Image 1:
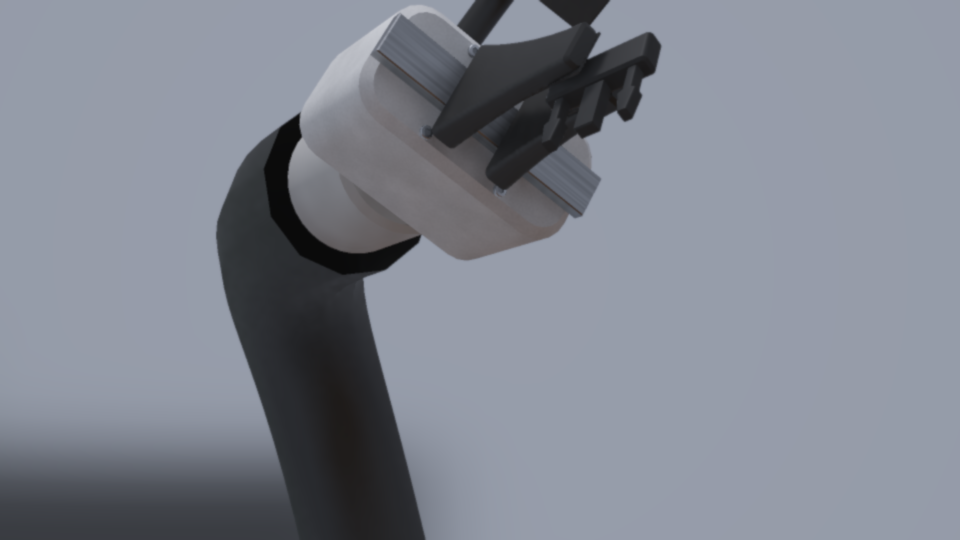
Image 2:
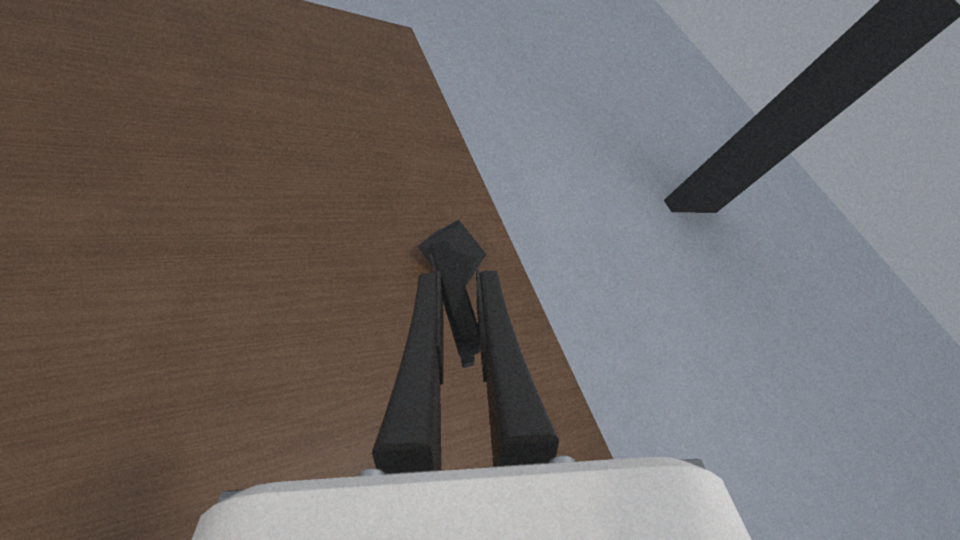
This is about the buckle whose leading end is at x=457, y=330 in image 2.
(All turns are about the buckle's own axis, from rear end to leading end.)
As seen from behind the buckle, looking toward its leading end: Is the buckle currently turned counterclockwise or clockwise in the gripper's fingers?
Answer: Counterclockwise
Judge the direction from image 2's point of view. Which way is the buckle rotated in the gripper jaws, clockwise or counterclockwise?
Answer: Counterclockwise
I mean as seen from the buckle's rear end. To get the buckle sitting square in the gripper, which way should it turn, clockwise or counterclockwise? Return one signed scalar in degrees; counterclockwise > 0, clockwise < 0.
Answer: -13
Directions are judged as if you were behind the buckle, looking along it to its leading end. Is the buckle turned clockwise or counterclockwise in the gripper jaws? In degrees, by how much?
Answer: 13° counterclockwise
